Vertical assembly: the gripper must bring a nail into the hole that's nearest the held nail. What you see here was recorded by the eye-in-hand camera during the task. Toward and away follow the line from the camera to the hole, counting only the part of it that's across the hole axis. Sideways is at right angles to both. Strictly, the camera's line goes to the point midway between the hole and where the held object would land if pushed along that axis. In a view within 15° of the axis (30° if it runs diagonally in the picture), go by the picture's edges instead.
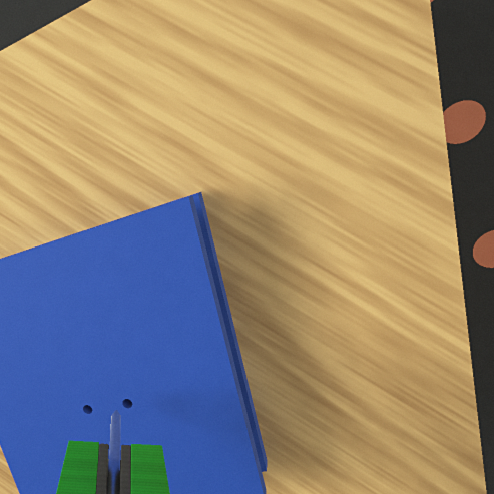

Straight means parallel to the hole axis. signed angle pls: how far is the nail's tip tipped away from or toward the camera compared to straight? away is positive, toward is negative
+8°
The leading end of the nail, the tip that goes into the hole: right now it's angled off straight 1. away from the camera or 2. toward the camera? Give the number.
1
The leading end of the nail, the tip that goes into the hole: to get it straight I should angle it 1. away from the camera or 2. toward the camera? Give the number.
2
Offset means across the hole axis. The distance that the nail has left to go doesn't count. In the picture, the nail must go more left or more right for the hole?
More right
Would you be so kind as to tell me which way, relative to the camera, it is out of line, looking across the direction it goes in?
Toward the camera
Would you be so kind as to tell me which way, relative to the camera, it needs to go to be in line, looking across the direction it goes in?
Away from the camera
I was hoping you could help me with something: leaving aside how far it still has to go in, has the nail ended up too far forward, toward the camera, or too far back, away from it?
forward
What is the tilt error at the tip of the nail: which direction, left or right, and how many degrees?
Left, 13°
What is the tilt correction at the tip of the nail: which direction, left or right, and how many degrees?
Right, 13°
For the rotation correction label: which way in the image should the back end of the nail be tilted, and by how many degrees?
Left, 13°
